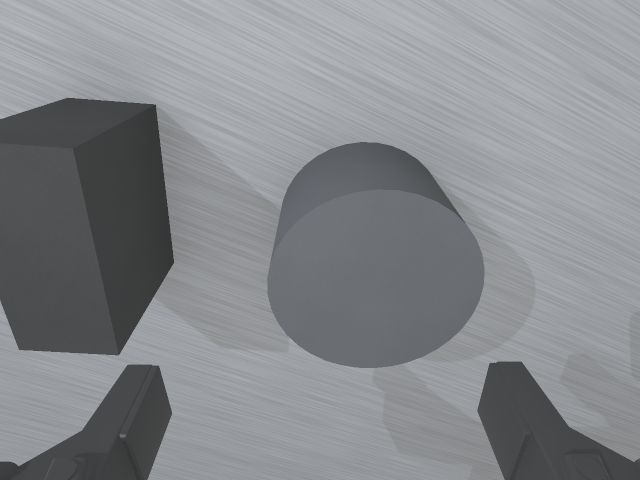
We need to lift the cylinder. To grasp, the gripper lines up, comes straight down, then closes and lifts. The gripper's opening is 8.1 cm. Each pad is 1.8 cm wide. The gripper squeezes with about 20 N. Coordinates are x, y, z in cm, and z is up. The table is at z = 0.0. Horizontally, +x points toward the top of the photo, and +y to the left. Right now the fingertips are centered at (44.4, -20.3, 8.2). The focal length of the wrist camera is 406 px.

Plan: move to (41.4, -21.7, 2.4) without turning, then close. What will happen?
It slips out as the fingers close.

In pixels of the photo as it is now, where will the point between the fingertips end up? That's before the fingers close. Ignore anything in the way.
(357, 327)

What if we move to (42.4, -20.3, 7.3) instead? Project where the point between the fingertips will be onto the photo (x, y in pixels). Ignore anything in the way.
(323, 410)

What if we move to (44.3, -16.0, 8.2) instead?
(157, 392)

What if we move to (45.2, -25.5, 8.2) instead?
(534, 367)

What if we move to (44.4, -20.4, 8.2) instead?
(327, 388)
